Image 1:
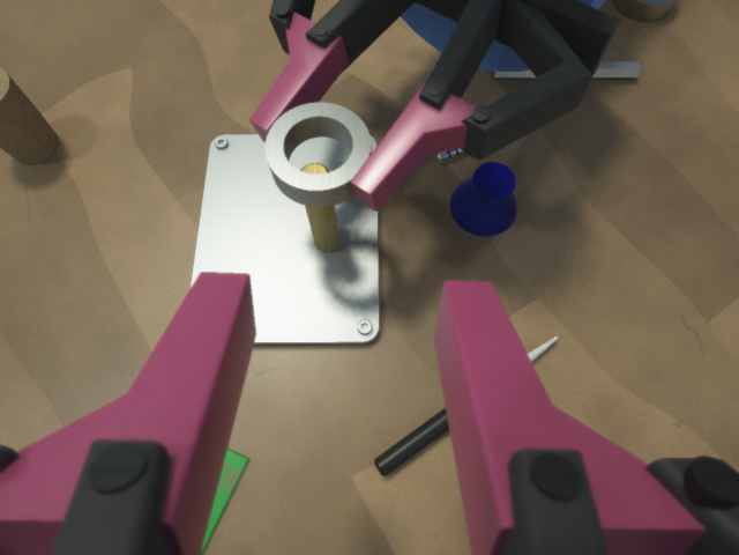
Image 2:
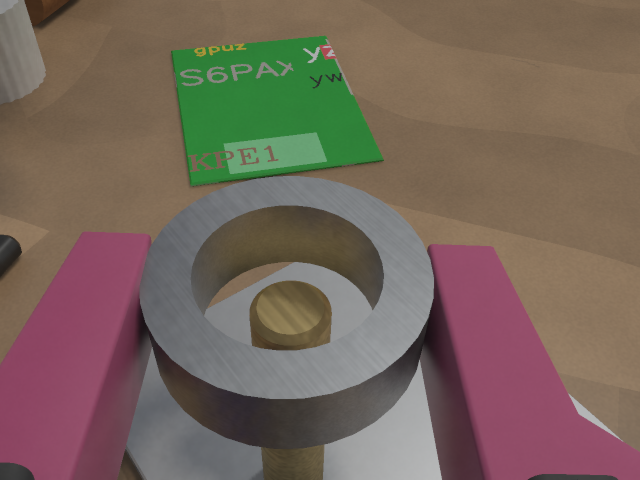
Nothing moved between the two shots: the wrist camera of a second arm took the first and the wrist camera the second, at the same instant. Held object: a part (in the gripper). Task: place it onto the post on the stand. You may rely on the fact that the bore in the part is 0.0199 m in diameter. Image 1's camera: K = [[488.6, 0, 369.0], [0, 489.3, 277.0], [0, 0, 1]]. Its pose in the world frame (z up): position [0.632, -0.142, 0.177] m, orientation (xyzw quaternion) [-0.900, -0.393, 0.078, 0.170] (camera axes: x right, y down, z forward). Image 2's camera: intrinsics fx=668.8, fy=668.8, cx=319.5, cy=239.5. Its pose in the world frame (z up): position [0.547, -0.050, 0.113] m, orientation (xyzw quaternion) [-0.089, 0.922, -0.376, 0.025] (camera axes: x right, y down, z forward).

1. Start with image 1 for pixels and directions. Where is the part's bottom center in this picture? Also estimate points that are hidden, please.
[321, 164]

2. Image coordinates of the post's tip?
[313, 175]

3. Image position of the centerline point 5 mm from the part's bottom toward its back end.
[319, 154]

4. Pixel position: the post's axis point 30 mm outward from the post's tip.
[300, 106]

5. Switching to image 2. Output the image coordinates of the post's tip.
[290, 306]

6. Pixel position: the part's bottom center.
[289, 326]

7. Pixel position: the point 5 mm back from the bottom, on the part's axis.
[288, 298]

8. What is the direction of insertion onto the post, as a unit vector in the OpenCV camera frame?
[-0.02, 0.70, 0.72]

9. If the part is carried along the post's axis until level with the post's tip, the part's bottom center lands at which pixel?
[289, 333]

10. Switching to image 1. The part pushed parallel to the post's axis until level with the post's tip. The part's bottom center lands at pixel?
[321, 166]

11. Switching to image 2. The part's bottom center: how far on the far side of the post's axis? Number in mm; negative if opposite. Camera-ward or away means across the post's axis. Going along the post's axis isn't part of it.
-3.8

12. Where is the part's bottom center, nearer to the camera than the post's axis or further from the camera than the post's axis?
nearer

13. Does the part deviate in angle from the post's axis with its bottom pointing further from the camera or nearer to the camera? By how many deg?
0.0 degrees

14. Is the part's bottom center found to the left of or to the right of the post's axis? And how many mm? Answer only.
0.2 mm left

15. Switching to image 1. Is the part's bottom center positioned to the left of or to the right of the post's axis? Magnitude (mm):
2.9 mm right

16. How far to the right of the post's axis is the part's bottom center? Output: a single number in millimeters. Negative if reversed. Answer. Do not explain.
2.9
